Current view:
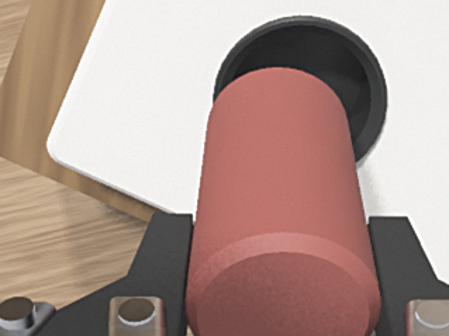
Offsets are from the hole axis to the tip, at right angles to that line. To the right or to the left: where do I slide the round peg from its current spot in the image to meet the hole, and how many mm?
To the right, 5.1 mm
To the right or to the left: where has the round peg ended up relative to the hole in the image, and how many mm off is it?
To the left, 5.1 mm
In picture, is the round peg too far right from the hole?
No
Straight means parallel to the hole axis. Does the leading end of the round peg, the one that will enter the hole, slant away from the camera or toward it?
toward
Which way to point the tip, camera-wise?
Away from the camera.
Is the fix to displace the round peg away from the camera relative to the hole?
Yes
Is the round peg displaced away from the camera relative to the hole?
No
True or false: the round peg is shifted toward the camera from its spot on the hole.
True
